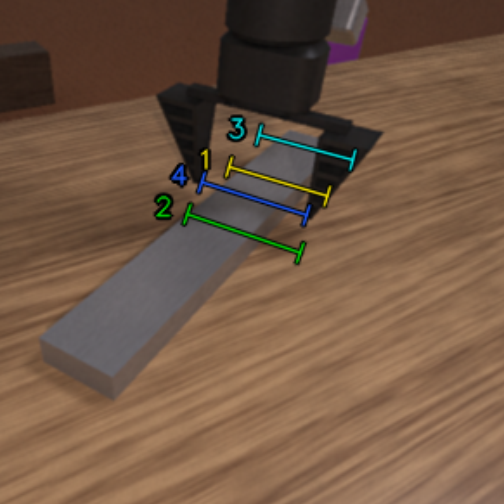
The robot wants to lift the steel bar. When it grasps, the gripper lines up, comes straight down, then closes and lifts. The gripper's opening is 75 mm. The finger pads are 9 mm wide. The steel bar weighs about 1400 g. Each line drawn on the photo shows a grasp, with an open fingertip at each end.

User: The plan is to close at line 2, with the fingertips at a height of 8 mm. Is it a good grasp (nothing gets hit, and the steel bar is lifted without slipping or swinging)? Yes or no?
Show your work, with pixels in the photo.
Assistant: Open fingertips: [187, 214] and [300, 252]
Way in: clear.
The fingers overlap it by 8 mm from their tips.
Width at the pads: 40 mm
Once gripped, the pads press on it head-on.
Weight: about 1400 g
Center of mass: [226, 226], 1 mm horizontally from the middle of where it's gripped
The pads can hold that.
Answer: Yes
